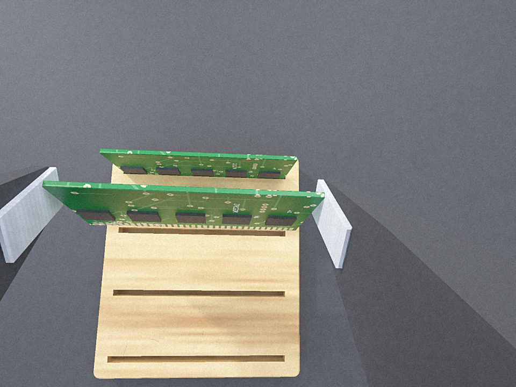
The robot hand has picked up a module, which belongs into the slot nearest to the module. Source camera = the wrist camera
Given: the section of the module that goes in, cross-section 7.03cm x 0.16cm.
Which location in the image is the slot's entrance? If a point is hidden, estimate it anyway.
(203, 231)
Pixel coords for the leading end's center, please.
(196, 225)
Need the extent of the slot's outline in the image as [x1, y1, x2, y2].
[119, 227, 283, 236]
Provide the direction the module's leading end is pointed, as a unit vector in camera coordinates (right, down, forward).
[-0.12, 0.34, 0.93]
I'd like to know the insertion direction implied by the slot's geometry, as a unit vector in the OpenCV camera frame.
[-0.08, 0.17, 0.98]
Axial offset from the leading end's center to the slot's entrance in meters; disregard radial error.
Unclear when looking along the axis: about 0.0200 to 0.0360 m. A look from the side would settle it.
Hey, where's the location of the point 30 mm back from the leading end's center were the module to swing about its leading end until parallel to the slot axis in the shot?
(185, 216)
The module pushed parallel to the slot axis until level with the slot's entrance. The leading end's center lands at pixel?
(202, 231)
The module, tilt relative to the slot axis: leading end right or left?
Left
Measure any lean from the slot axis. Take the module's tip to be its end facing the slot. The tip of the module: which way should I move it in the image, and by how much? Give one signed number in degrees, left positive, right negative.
-2°
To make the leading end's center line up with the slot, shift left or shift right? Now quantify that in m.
Right, 0.0004 m
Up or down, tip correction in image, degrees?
Up 10°
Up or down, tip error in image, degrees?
Down 10°
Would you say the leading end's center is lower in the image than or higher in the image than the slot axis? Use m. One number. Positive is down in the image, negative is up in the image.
-0.0002
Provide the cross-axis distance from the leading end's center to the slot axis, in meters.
0.0004 m
